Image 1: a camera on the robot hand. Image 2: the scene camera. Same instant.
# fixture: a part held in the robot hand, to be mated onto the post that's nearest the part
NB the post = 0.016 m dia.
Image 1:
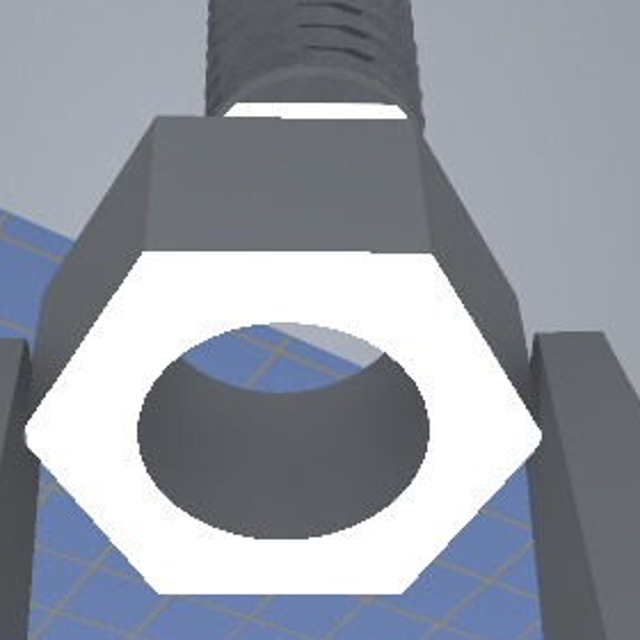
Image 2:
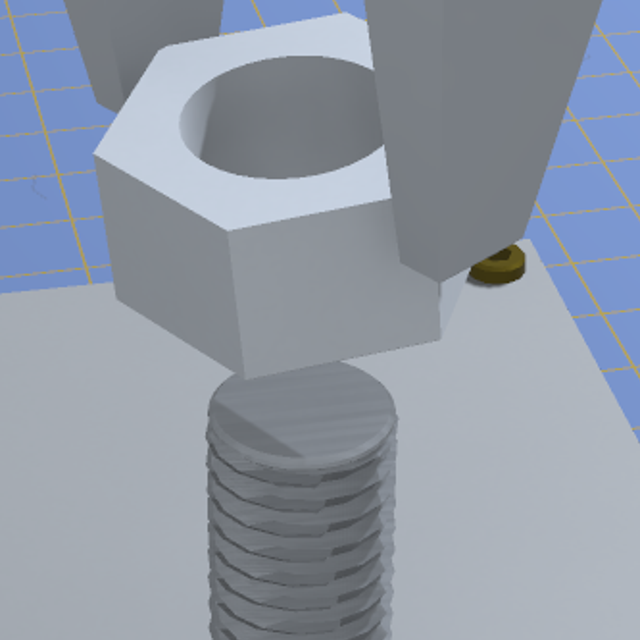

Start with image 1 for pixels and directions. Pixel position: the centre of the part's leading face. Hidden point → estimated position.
[281, 292]
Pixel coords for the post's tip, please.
[314, 159]
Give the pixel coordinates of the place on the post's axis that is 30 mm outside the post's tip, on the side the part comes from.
[326, 493]
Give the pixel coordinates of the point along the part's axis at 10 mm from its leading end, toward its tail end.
[283, 395]
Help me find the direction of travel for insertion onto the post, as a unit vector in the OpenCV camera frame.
[-0.03, -0.73, 0.69]
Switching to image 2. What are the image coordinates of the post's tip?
[301, 405]
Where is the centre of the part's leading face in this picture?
[305, 264]
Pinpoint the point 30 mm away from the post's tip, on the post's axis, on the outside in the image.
[303, 75]
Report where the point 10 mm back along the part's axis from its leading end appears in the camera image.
[294, 156]
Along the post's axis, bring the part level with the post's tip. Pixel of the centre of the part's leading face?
[304, 428]
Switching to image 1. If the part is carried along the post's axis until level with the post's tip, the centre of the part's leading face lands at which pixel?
[279, 136]
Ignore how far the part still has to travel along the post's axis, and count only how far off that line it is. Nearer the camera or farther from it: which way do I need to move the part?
Farther from it.
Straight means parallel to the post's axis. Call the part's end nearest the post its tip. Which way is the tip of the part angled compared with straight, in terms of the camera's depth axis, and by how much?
Away from the camera, 7°
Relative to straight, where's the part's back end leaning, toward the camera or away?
It's leaning toward the camera.
